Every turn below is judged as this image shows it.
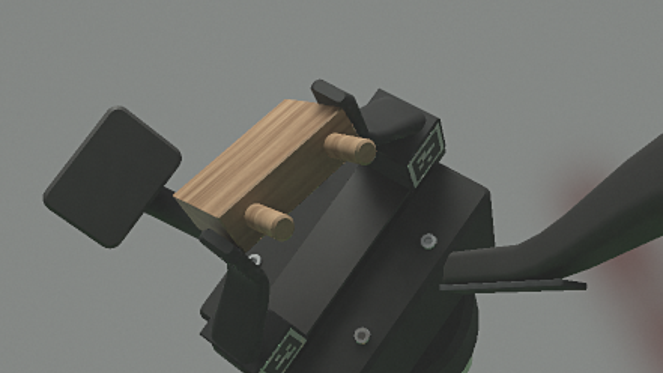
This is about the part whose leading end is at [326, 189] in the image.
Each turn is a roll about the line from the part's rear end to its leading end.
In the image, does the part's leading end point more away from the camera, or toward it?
Toward
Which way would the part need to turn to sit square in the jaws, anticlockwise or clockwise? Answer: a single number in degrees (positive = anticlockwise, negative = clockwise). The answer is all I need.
13
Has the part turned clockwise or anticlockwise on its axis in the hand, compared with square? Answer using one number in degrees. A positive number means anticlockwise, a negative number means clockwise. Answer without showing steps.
-13
